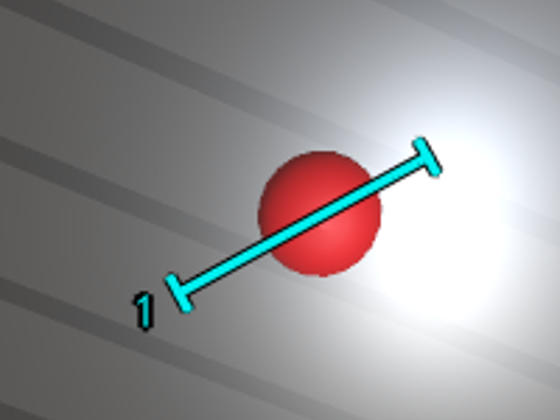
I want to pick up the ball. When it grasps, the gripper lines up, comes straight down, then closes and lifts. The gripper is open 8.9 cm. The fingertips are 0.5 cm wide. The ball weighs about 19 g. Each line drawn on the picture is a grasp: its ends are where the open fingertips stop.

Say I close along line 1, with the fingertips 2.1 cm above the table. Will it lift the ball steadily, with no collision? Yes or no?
Yes
